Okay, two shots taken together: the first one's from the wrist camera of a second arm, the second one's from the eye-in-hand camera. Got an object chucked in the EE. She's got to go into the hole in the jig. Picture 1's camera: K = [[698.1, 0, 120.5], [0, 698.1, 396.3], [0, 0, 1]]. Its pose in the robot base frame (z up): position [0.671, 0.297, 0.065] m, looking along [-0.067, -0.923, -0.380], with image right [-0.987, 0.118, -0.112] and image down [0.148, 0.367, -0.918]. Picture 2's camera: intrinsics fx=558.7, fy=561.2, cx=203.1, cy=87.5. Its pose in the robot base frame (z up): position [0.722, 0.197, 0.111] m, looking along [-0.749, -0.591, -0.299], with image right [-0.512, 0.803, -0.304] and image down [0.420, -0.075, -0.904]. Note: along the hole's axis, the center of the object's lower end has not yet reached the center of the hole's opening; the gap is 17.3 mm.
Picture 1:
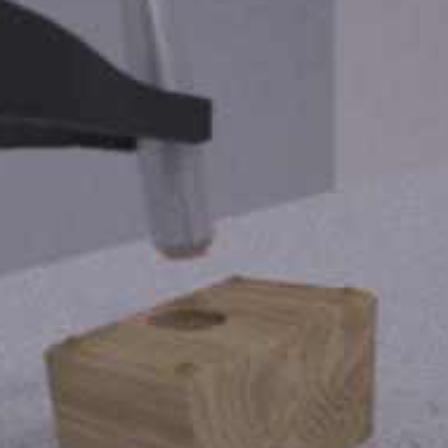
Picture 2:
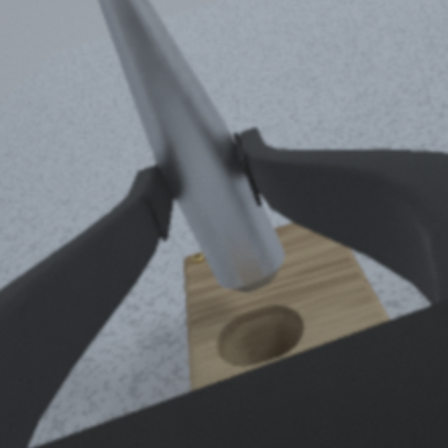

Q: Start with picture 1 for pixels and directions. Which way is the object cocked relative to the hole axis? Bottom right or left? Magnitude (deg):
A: right, 4 deg

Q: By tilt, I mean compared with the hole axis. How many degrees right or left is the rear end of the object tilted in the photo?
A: 4° left.

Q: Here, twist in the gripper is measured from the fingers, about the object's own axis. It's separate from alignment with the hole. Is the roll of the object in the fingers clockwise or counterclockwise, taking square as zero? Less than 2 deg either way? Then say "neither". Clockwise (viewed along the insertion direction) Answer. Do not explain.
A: neither

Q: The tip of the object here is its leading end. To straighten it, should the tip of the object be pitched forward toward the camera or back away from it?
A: The tip should be pitched back away from the camera.

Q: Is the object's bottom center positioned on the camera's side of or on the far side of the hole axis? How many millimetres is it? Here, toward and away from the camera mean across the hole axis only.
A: camera's side, 4.4 mm

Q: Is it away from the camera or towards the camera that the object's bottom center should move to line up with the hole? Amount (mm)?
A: away, 4.4 mm
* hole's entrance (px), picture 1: (186, 319)
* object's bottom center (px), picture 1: (185, 256)
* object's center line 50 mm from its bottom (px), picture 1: (151, 35)
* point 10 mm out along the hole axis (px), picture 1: (183, 282)
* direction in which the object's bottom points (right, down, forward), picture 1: [0.18, 0.93, 0.31]
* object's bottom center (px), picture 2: (256, 278)
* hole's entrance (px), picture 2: (259, 334)
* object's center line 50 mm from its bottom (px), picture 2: (164, 87)
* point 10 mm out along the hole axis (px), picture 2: (248, 301)
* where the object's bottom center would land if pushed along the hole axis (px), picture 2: (276, 337)
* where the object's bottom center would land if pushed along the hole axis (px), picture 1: (191, 324)

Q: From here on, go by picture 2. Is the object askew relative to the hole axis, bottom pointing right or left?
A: right
